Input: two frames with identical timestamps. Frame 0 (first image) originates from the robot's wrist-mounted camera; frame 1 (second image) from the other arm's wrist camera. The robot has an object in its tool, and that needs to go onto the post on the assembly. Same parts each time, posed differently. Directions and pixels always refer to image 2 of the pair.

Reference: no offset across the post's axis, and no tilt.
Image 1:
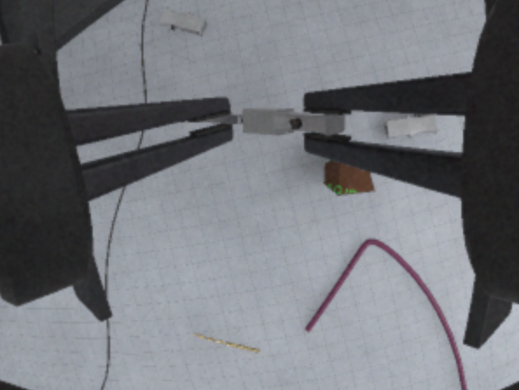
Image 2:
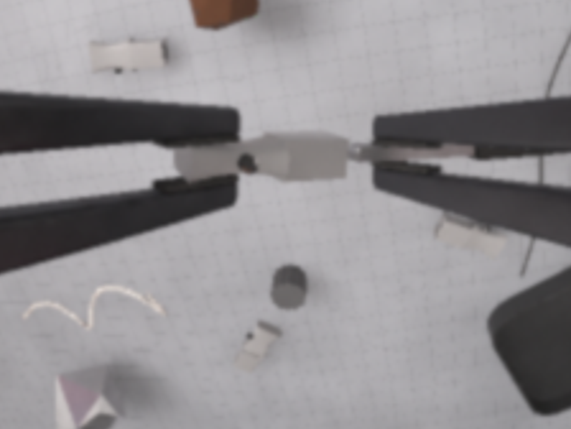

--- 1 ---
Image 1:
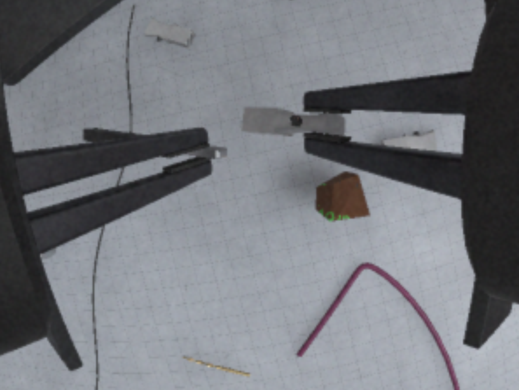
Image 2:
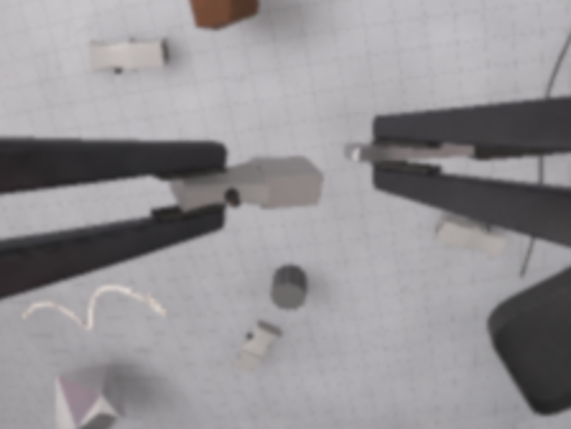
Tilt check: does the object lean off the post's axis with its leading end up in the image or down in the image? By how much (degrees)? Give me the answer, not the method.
0 degrees
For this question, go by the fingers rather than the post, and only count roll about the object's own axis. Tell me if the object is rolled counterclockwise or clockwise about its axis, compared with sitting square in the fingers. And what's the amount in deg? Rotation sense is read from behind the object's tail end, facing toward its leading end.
Clockwise, 12 degrees
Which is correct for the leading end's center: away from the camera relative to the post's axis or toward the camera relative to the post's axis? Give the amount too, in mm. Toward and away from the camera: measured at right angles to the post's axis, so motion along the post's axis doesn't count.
Away, 21.6 mm
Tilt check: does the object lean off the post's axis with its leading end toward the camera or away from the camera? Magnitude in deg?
0 degrees
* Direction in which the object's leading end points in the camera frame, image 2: [0.85, 0.01, 0.52]

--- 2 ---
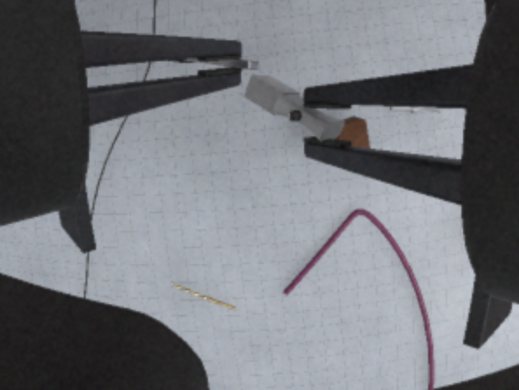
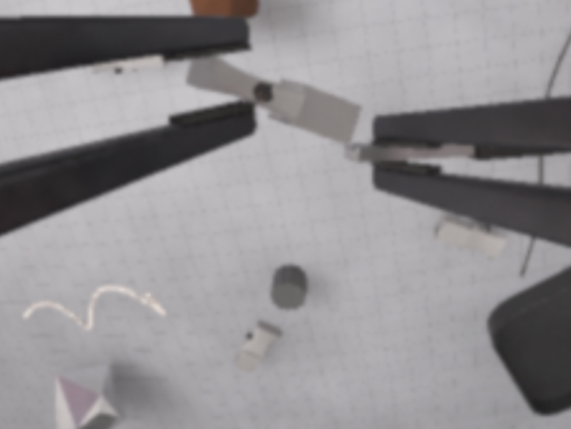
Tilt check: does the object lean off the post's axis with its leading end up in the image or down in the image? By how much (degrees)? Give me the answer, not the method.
Down, 17 degrees
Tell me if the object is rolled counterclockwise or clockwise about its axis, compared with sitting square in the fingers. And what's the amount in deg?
0 degrees
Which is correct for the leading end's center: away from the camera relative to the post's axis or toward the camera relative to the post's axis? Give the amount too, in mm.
Toward, 2.1 mm
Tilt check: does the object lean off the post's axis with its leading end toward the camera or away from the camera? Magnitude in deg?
Away, 4 degrees
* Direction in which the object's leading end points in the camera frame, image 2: [0.79, 0.30, 0.54]

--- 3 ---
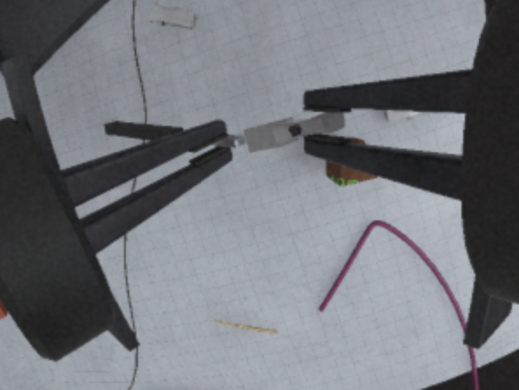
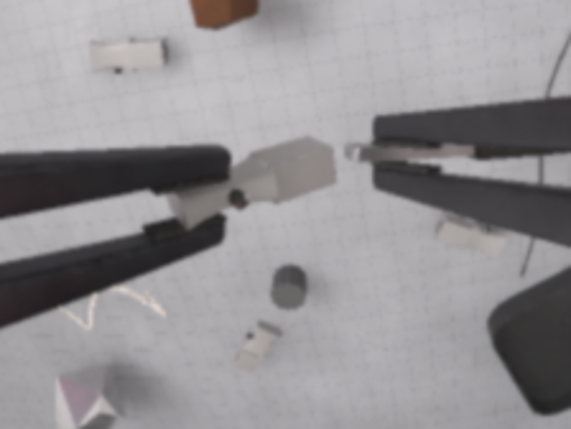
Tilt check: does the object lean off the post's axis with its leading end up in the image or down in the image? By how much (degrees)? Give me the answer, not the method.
Up, 14 degrees
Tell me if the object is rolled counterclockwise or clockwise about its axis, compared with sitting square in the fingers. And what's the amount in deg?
Counterclockwise, 6 degrees
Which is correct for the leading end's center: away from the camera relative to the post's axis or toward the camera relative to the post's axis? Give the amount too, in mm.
Away, 2.3 mm
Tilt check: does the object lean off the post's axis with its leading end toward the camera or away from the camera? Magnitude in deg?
Toward, 2 degrees
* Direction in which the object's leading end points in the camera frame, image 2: [0.83, -0.23, 0.50]
